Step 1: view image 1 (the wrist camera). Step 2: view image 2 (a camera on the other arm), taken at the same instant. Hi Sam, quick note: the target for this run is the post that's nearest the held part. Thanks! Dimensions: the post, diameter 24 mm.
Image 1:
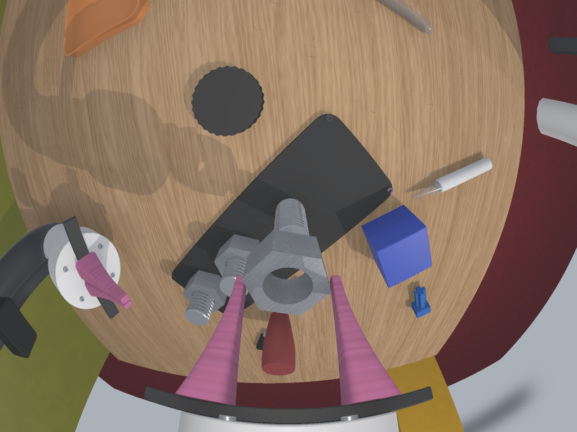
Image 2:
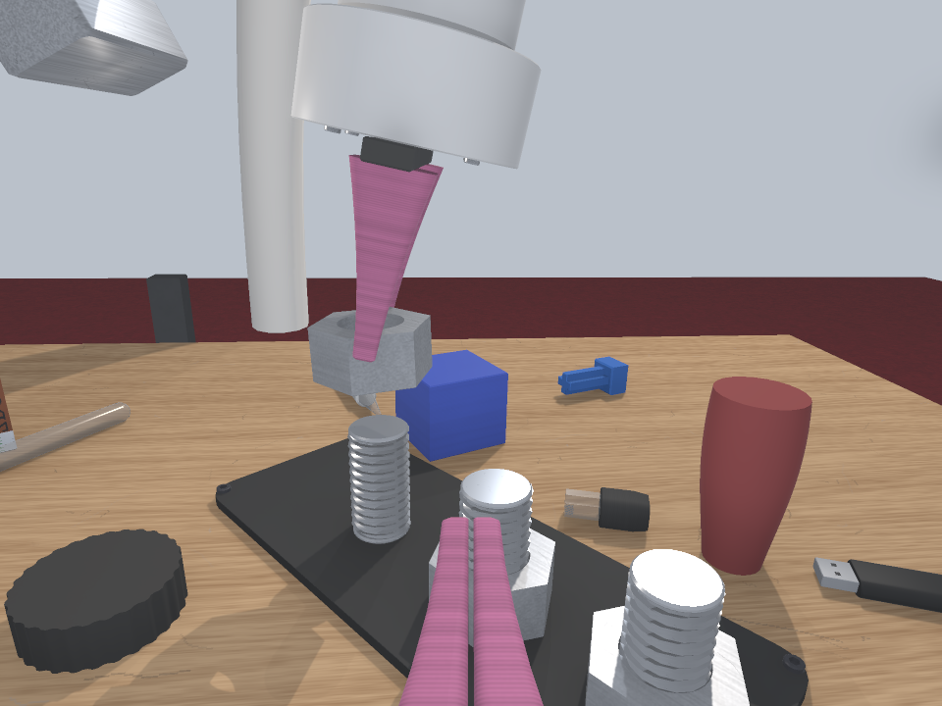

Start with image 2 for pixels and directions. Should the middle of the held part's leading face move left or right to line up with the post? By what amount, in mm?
right, 0.8 mm
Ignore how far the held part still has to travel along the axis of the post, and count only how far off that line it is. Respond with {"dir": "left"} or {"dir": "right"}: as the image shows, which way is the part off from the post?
{"dir": "left"}
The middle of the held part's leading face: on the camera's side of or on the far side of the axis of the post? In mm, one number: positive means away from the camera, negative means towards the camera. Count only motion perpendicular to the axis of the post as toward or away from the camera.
-2.6
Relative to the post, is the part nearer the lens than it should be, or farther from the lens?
Nearer
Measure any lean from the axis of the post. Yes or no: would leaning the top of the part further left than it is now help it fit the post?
no
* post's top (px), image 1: (291, 241)
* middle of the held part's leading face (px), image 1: (287, 262)
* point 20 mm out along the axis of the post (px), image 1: (292, 260)
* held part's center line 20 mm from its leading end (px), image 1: (287, 286)
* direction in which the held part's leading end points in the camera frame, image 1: [-0.01, -0.41, 0.91]
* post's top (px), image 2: (378, 426)
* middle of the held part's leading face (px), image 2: (374, 374)
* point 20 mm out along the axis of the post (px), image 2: (376, 377)
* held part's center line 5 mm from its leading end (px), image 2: (373, 361)
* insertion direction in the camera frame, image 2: [-0.02, 0.95, 0.31]
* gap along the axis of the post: 22.4 mm
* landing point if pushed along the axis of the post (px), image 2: (376, 429)
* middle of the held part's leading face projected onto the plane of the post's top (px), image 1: (287, 240)
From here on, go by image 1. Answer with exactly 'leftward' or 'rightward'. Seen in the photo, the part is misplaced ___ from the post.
leftward
